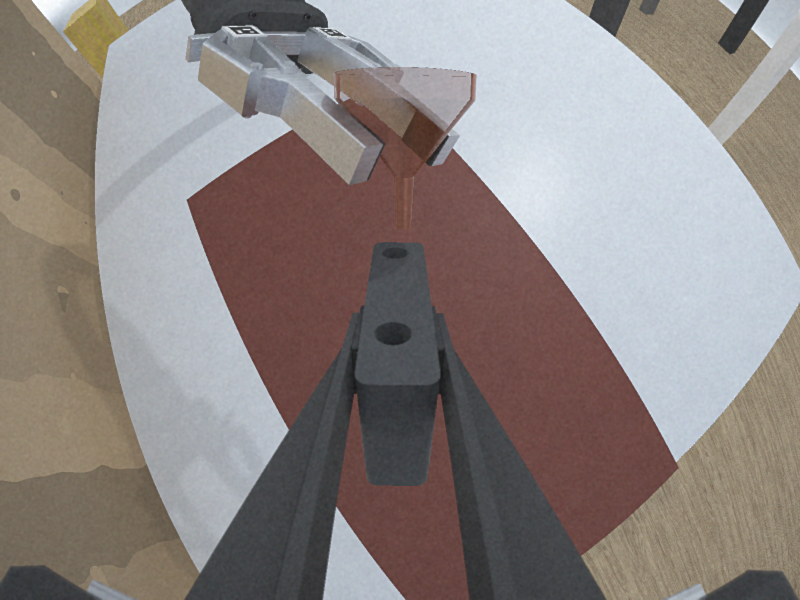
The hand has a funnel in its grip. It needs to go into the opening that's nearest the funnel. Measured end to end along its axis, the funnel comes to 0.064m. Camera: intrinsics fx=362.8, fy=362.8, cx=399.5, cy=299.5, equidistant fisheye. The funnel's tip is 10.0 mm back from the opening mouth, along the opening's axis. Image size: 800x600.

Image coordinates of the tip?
(403, 227)

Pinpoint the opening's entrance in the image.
(395, 252)

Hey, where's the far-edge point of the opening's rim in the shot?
(395, 247)

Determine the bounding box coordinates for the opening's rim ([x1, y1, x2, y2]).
[382, 247, 408, 258]

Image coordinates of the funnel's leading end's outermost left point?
(395, 227)

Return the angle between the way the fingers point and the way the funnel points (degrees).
59°

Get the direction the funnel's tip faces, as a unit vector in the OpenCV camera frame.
[-0.01, 0.84, 0.54]

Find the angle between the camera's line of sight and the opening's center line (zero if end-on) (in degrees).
65°

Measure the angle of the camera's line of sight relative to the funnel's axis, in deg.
69°

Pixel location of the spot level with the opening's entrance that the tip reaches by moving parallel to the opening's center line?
(402, 249)

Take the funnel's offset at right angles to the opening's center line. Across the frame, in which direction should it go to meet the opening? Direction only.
left

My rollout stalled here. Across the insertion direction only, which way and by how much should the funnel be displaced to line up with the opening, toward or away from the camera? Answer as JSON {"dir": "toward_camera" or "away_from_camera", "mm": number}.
{"dir": "toward_camera", "mm": 3.9}

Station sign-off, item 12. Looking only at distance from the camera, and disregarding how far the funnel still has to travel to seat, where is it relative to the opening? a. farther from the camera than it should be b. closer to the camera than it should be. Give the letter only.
a
